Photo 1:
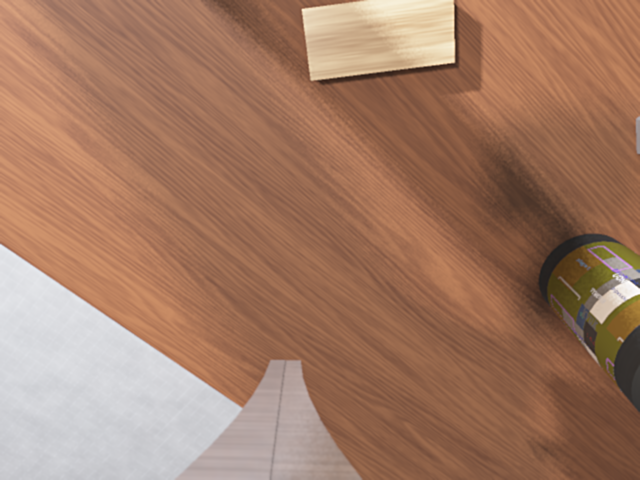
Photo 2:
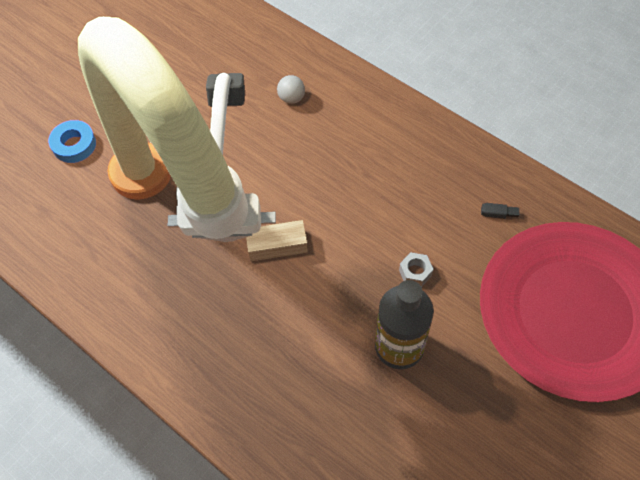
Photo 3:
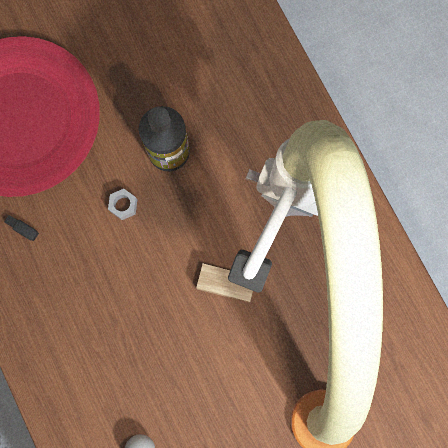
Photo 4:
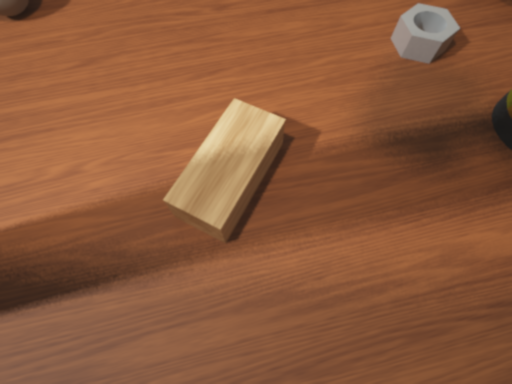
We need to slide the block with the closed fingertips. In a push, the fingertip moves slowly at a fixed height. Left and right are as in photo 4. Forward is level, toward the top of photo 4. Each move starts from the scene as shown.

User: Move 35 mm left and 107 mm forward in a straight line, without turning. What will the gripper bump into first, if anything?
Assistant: Nothing

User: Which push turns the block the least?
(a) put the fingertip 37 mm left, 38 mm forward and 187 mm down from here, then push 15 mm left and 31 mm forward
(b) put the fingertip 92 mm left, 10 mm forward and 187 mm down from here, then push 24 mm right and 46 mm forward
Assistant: (b)

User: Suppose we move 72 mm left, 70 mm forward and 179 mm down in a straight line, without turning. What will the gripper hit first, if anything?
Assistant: The block

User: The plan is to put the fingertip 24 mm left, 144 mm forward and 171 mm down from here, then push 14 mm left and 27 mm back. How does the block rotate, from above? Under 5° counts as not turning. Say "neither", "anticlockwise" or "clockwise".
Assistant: neither

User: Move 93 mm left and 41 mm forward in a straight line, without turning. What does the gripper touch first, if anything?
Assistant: Nothing
